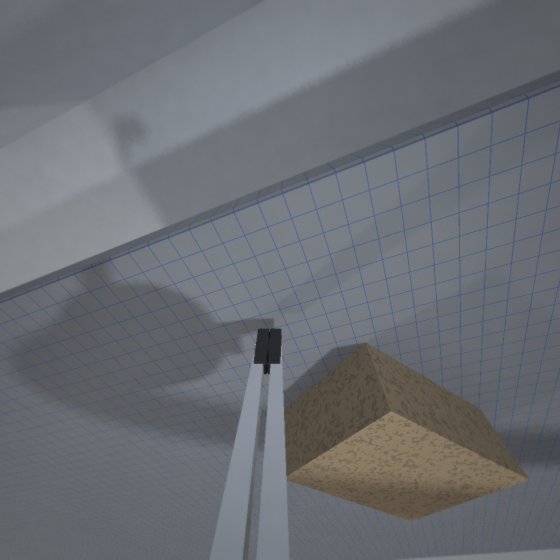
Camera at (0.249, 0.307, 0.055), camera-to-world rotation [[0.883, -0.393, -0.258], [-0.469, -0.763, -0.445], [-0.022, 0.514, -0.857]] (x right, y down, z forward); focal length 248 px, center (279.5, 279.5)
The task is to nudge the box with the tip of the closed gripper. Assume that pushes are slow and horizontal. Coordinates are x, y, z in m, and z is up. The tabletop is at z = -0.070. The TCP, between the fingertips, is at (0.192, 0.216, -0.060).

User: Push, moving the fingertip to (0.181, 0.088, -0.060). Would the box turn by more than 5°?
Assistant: Yes
